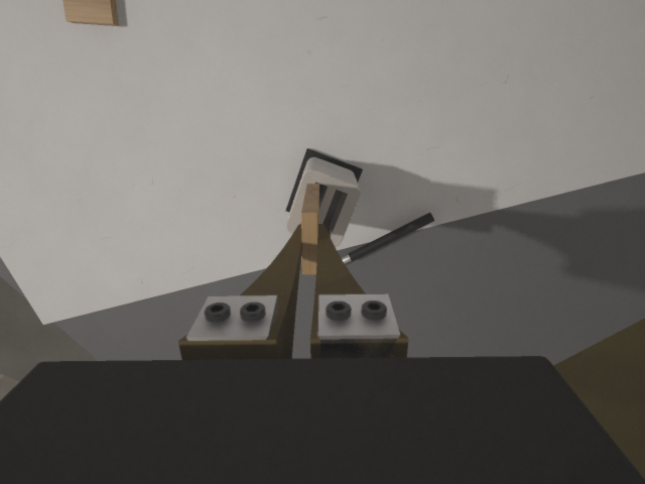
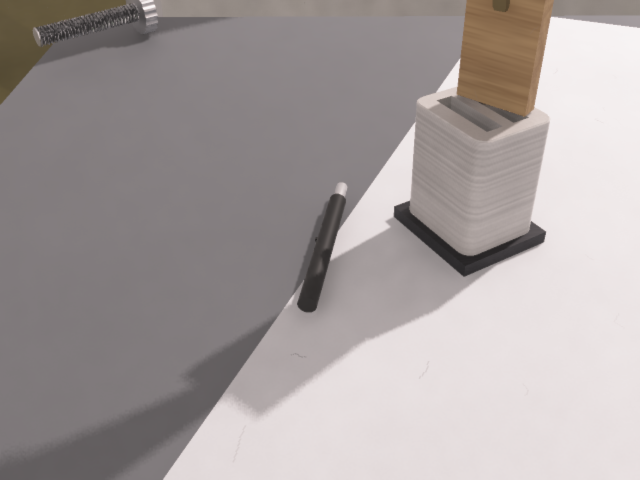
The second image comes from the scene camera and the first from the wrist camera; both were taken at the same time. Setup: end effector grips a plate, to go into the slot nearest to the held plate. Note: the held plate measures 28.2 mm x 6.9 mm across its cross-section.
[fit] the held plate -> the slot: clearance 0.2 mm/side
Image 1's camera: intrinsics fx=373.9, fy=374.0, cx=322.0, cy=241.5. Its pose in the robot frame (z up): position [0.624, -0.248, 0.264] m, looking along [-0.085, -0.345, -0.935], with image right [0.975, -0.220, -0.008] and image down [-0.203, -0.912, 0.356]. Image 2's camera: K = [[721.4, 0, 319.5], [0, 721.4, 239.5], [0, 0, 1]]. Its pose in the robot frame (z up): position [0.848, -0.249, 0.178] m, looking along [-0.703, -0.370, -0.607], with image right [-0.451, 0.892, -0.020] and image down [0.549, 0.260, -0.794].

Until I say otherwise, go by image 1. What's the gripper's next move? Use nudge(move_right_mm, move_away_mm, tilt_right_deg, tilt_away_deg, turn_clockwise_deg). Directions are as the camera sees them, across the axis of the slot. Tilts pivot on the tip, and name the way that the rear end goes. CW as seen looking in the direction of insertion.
nudge(0.0, -0.2, 0, 1, 20)
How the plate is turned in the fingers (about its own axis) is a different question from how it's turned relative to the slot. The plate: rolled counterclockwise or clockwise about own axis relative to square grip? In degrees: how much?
clockwise, 1°
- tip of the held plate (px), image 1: [313, 207]
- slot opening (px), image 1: [313, 207]
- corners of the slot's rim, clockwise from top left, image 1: [315, 181], [327, 186], [311, 231], [299, 227]
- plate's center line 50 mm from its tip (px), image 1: [310, 236]
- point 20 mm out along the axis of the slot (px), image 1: [312, 217]
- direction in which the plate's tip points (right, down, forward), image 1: [0.00, -0.35, 0.94]
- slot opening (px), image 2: [494, 104]
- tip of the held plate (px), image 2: [494, 102]
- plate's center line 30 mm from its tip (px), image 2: [505, 22]
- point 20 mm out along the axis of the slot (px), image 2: [501, 53]
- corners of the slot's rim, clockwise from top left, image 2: [461, 92], [476, 88], [529, 117], [513, 122]
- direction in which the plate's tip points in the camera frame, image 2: [0.02, 0.79, 0.62]
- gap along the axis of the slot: 1.0 mm
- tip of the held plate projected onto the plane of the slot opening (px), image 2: [494, 104]
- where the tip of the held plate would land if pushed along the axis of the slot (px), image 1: [313, 207]
